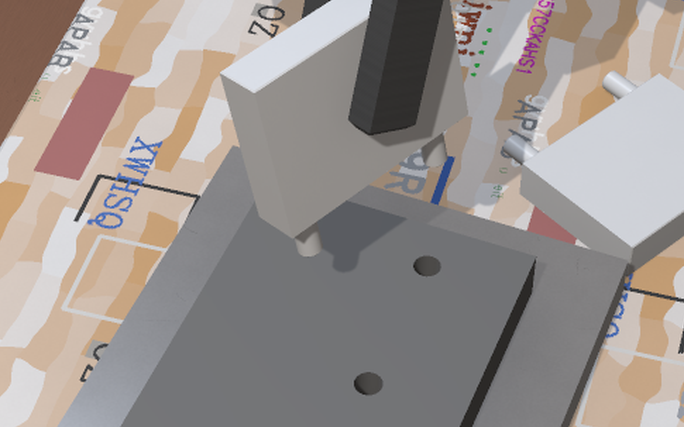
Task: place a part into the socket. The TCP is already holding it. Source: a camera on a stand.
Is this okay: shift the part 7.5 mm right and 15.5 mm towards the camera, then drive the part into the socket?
Not yet. Swing the part's back end 10° right and 6° towards the camera, pivoting on its leading end. Turn it 26° counterclockwise, as seen from its back end. Then make that move, and guide it straight in.
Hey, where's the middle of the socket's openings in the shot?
(398, 323)
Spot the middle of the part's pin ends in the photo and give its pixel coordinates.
(374, 204)
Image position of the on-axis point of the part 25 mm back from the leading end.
(358, 132)
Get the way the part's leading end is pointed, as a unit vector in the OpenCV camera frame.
[0.16, 0.70, 0.69]
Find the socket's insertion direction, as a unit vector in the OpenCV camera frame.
[-0.01, 0.63, 0.78]
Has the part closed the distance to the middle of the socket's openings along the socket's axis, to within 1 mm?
no
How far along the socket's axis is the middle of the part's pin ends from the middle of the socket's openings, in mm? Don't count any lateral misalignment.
31.8 mm
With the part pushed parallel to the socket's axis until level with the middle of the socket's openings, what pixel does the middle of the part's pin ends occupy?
(373, 280)
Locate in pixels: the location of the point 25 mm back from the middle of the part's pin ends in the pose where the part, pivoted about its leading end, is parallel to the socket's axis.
(375, 138)
